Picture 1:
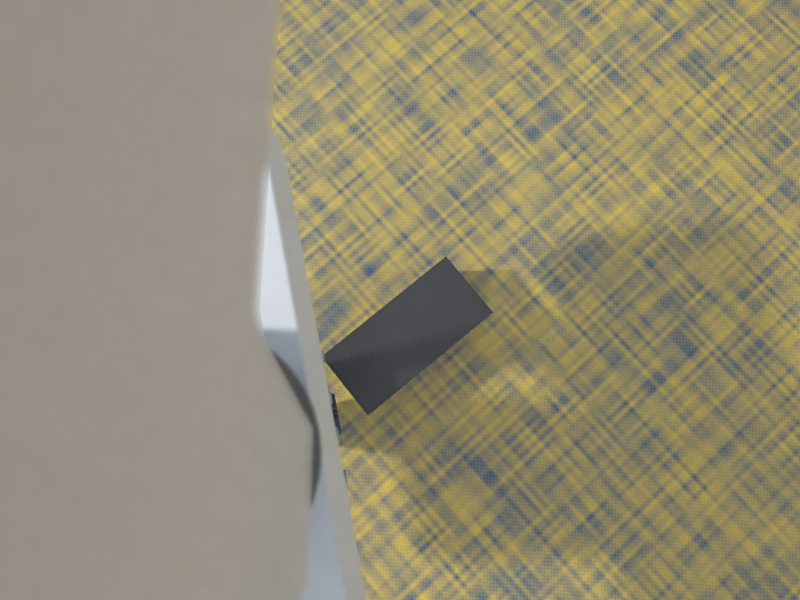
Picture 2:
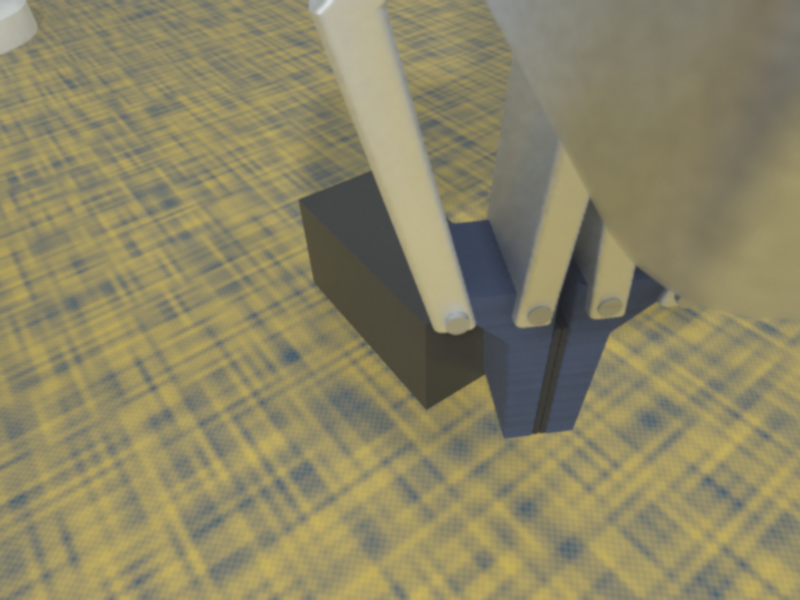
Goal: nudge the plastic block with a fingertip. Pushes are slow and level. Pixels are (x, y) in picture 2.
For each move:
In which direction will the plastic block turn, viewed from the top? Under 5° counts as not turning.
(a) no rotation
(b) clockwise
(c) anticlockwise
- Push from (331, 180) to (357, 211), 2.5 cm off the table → a
